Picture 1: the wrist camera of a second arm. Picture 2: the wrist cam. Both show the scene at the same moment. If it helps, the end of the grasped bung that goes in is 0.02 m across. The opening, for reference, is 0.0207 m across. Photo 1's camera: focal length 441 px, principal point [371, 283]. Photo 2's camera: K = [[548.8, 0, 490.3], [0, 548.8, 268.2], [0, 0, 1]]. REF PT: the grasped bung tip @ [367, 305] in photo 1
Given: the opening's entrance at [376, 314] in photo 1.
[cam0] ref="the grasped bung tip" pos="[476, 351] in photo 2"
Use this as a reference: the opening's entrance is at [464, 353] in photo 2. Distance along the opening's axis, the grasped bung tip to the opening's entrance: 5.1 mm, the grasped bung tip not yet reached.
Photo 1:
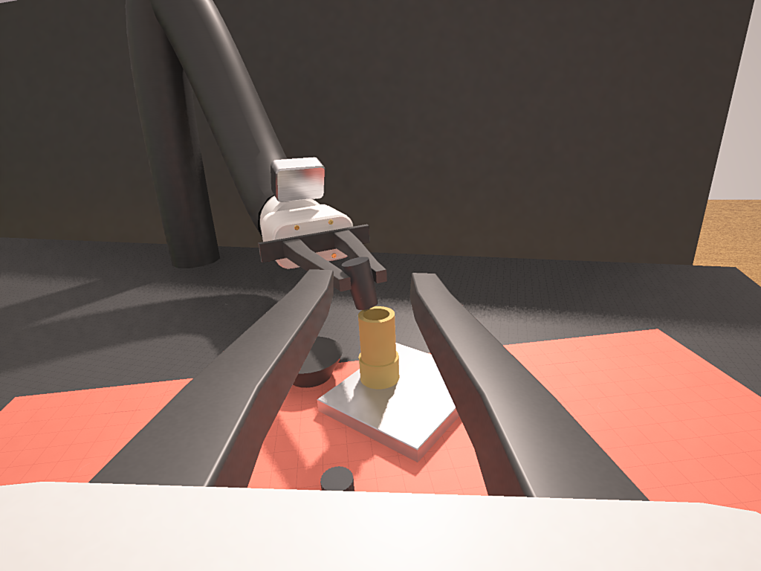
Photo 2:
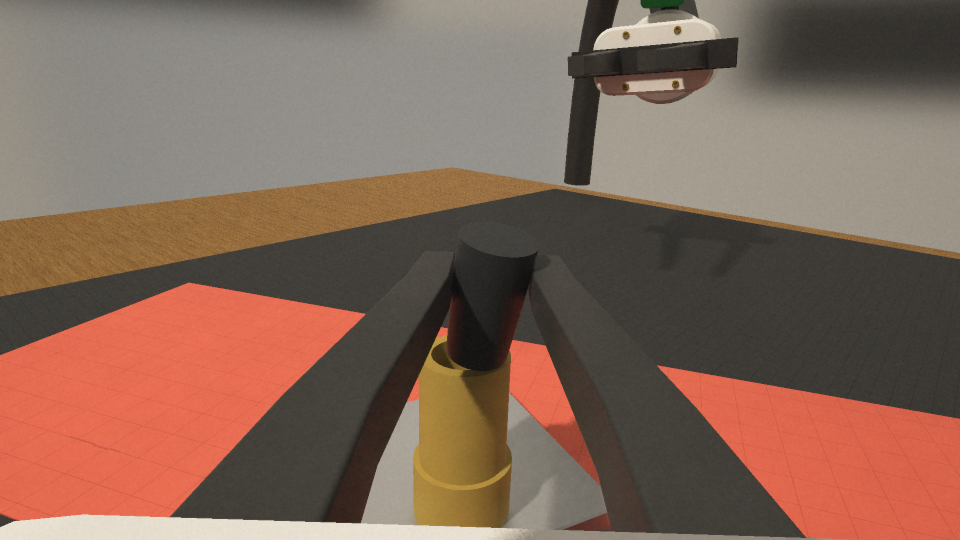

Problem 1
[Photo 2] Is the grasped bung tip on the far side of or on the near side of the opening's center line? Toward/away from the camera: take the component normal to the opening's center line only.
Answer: Near side
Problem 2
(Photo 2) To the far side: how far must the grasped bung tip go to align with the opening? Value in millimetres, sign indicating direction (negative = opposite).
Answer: 8.6
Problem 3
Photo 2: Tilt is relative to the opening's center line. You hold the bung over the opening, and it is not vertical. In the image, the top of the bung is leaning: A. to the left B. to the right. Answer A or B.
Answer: B
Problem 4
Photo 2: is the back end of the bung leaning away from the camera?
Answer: no
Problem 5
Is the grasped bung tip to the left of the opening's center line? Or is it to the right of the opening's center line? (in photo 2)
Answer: Right
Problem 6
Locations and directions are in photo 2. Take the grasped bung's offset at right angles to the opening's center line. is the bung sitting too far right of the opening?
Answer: yes
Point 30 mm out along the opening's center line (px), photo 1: [374, 278]
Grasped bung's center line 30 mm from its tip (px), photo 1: [357, 269]
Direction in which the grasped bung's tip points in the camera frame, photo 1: [0.24, 0.92, 0.30]
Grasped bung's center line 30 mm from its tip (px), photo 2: [494, 259]
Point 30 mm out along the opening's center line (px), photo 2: [466, 260]
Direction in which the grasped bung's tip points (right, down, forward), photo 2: [-0.17, 0.88, 0.45]
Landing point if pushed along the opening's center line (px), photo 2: [476, 367]
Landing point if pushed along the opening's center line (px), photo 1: [367, 311]
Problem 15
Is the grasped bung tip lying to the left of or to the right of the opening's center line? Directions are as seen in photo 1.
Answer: Left
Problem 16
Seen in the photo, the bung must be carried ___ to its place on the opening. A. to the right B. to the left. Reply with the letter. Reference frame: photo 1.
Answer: A
